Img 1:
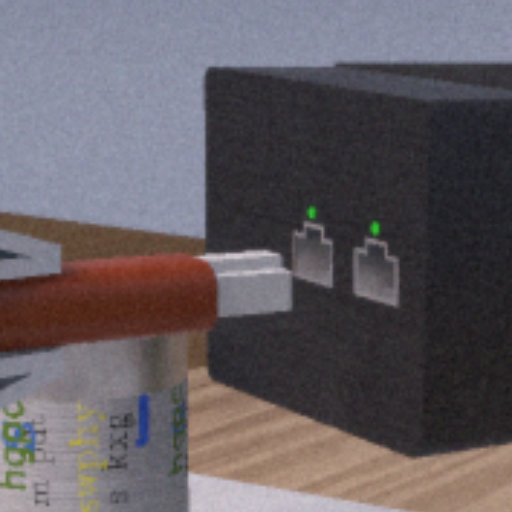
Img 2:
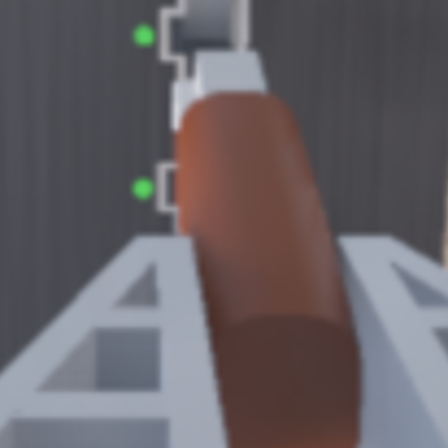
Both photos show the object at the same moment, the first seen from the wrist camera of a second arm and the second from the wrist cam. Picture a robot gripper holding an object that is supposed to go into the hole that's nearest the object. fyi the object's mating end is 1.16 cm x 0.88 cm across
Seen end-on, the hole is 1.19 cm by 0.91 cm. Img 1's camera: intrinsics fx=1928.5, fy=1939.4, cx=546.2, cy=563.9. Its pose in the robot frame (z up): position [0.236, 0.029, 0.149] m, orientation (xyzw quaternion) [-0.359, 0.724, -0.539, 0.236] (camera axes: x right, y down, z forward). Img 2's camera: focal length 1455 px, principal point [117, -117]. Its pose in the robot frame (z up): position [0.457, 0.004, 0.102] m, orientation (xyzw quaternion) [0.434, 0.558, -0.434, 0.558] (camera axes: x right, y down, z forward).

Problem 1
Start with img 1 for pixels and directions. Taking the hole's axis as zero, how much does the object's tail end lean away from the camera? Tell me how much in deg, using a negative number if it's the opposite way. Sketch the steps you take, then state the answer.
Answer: If it were straight, the object would be seen about 59° from end-on
It's seen about 59° from end-on
Its tail end leans 59 - 59 = 0°
Final answer: 0
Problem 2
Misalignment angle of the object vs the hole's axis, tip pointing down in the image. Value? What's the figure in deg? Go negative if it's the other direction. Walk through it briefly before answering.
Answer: Tip at [274, 285]
30 mm back along its center line: [114, 299]
If it were straight, that would be at [114, 298]
The difference has a component of 0.4 px down in the image
At about 6.29 px/mm, that's 0.4 / 6.29 = 0.1 mm
Its tail end leans asin(0.1 / 30) = 0° that way
Final answer: 0
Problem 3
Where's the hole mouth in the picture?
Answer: [376, 276]
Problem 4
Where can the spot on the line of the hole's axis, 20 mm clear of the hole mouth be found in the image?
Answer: [279, 284]
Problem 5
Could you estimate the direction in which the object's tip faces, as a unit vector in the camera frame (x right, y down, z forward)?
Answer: [0.77, -0.16, 0.61]
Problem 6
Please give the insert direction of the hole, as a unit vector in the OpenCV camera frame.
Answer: [0.77, -0.16, 0.61]
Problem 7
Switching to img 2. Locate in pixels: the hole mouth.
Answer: [212, 35]
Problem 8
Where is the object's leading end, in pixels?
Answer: [224, 101]
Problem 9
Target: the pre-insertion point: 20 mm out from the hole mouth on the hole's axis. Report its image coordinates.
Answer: [224, 97]
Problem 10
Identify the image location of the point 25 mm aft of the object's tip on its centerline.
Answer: [244, 205]
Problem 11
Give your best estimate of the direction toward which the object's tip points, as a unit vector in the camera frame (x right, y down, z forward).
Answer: [0.00, -0.24, 0.97]
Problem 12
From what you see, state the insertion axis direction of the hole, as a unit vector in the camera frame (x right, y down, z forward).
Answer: [0.00, -0.25, 0.97]
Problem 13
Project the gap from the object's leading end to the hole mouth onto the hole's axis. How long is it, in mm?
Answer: 21.0 mm
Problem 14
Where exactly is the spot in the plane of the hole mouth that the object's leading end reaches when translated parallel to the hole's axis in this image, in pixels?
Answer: [212, 35]
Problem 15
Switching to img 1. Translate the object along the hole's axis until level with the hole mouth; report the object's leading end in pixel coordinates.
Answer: [376, 276]
